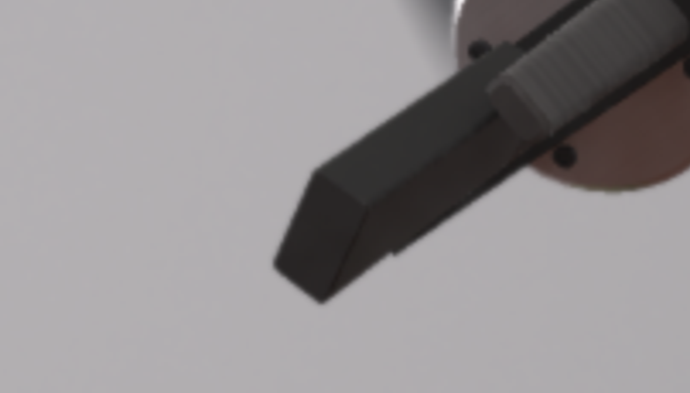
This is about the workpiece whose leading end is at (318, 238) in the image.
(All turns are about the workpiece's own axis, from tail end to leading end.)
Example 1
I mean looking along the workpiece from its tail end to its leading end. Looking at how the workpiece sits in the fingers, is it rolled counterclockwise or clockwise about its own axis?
clockwise

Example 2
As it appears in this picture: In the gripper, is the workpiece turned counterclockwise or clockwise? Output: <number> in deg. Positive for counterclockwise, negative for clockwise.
22

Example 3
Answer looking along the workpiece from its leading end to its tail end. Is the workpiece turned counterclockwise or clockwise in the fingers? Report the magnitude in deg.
22° counterclockwise
